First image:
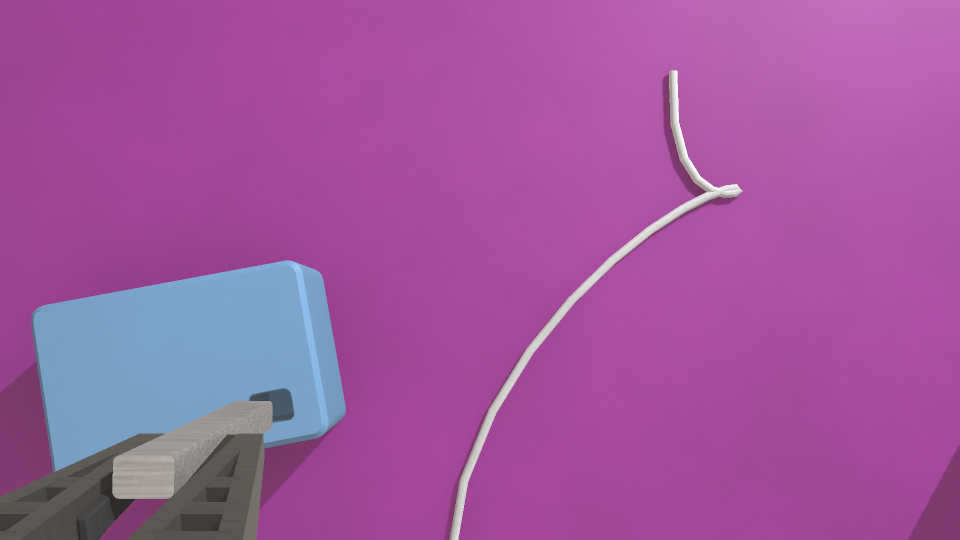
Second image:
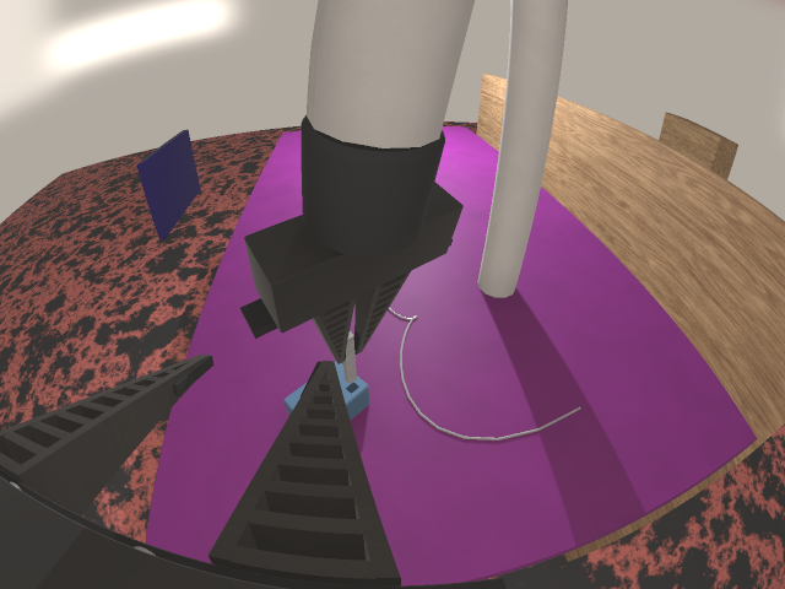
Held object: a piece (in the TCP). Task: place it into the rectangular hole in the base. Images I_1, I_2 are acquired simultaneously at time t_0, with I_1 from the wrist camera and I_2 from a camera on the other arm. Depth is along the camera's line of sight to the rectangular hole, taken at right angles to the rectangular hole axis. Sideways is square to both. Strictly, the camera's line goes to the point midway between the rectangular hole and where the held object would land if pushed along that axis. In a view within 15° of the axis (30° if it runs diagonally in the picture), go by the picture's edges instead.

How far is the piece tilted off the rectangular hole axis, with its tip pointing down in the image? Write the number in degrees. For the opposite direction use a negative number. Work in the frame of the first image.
-1.9
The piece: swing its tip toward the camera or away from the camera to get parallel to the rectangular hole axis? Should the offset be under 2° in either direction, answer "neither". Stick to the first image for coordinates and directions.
neither
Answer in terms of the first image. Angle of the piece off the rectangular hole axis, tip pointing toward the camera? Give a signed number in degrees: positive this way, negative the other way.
+1.3
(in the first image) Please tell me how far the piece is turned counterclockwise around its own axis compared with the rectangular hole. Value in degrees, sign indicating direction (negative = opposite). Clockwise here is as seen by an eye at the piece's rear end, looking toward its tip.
-10.9
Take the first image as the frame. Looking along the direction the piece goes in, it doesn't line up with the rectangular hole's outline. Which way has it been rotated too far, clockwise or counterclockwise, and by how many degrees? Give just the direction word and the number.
clockwise 10.9
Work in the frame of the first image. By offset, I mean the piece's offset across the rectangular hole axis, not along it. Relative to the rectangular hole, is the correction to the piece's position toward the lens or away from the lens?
Toward the lens
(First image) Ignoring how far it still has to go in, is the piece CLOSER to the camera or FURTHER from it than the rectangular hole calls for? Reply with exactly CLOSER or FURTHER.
FURTHER
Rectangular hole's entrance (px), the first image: (270, 407)
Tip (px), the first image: (252, 415)
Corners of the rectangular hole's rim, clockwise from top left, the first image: (247, 396), (289, 388), (294, 419), (252, 427)
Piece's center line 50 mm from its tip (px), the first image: (160, 467)
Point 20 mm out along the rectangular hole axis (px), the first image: (247, 418)
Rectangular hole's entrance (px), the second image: (352, 387)
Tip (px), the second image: (350, 379)
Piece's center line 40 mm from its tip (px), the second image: (348, 349)
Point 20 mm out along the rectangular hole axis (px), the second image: (350, 374)
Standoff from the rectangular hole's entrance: 13.5 mm
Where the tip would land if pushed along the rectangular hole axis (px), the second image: (351, 388)
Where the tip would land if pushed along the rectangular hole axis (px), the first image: (267, 408)
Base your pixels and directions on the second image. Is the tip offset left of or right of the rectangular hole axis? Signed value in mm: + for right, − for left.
-0.5
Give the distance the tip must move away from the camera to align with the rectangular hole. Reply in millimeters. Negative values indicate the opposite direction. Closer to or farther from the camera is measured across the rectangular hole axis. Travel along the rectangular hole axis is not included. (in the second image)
+0.4
